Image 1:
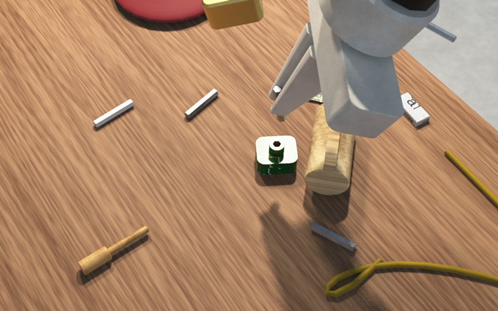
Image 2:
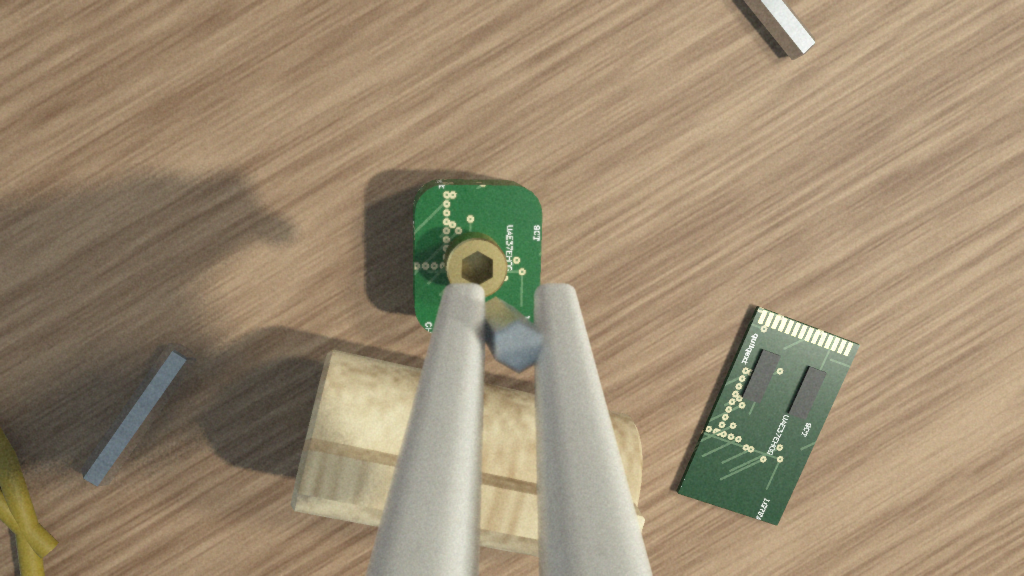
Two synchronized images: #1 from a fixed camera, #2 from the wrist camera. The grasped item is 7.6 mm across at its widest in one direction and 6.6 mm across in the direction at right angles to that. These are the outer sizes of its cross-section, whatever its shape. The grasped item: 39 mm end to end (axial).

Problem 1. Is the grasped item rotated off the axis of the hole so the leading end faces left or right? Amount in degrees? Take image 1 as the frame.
7° right
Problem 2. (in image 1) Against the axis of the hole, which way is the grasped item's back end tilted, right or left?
Left
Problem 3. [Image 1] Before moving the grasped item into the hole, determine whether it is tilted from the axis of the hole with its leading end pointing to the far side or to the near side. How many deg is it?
3° to the far side
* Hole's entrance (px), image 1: (276, 143)
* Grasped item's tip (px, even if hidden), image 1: (281, 118)
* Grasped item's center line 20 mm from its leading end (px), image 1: (279, 104)
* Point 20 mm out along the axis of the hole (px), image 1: (277, 129)
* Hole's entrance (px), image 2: (477, 268)
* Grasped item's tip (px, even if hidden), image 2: (495, 317)
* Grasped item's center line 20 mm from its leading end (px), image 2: (506, 330)
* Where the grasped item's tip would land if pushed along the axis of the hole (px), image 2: (478, 281)
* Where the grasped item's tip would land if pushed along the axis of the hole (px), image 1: (280, 143)
